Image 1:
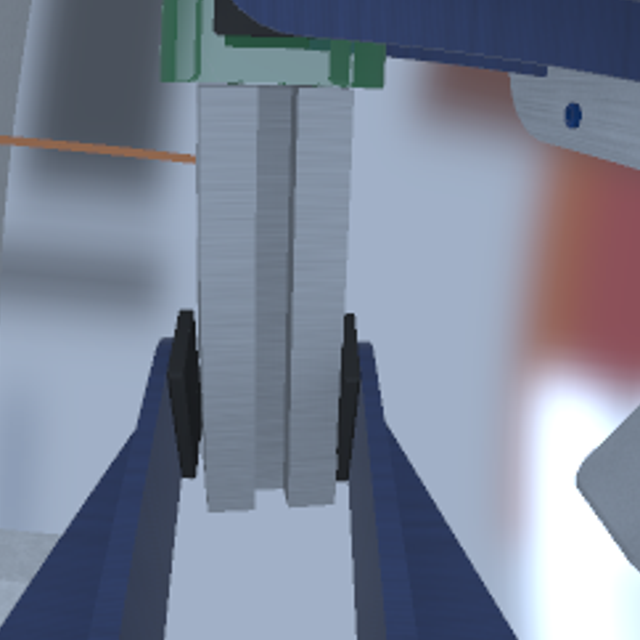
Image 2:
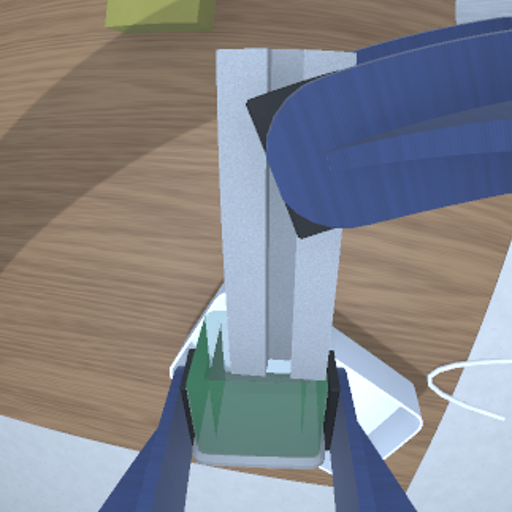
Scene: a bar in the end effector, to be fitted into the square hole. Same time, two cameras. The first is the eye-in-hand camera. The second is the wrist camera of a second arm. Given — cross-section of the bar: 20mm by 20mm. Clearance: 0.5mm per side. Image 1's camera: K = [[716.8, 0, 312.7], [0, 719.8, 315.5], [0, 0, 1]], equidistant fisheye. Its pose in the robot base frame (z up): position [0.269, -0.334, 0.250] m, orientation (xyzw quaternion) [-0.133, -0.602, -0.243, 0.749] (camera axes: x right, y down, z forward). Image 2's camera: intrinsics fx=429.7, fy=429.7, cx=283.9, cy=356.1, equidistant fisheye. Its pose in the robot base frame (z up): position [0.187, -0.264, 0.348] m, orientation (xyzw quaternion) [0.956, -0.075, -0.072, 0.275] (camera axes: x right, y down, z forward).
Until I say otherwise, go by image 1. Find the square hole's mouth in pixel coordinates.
[267, 83]
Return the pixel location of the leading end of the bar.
[269, 85]
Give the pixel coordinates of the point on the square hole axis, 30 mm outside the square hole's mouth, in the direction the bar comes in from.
[261, 277]
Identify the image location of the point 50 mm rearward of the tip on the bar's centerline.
[264, 408]
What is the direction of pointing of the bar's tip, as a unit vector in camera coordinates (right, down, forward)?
[0.03, -0.95, -0.33]
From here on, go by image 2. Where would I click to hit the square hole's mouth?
[260, 347]
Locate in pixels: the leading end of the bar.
[282, 347]
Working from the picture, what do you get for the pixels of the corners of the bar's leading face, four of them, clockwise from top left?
[245, 319], [326, 324], [325, 380], [231, 373]
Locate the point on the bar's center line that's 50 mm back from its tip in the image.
[288, 120]
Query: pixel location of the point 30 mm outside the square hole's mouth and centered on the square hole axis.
[259, 224]
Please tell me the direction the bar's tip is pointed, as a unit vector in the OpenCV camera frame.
[-0.02, 0.76, 0.65]
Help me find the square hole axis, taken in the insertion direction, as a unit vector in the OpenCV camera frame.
[-0.03, 0.77, 0.64]
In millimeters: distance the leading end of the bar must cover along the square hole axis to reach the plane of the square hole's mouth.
0.3 mm
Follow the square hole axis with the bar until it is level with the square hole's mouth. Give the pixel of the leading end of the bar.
[282, 348]
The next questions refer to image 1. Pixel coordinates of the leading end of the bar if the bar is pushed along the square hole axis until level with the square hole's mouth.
[269, 83]
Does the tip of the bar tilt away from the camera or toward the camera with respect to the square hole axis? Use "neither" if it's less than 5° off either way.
neither
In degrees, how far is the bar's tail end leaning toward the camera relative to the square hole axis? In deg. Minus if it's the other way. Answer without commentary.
0
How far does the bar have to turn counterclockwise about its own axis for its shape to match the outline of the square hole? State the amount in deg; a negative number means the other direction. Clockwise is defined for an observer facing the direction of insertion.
4
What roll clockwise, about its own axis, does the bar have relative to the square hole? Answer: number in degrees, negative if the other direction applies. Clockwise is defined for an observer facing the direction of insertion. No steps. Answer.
4
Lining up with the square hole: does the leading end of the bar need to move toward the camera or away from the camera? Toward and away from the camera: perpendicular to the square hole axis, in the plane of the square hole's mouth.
Away
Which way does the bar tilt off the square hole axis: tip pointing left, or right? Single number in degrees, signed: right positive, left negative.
-1
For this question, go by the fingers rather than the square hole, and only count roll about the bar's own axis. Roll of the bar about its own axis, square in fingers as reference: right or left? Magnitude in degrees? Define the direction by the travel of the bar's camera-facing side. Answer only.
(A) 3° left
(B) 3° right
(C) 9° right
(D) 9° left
C
